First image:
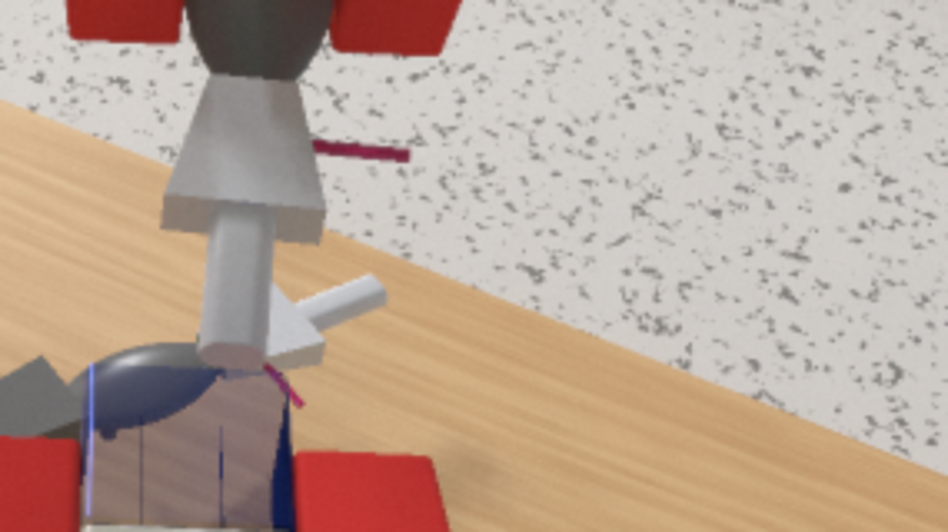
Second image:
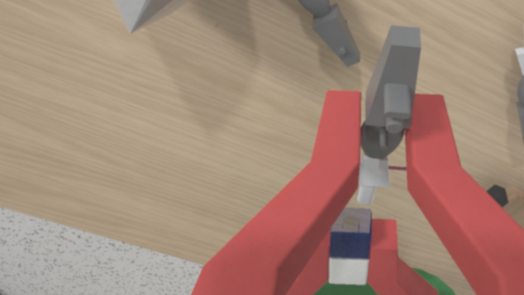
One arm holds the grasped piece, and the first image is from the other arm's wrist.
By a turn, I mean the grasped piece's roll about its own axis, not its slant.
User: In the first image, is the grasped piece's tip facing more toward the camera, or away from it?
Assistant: Toward
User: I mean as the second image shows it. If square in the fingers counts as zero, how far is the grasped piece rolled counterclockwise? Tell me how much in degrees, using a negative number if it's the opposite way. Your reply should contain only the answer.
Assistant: -0.1
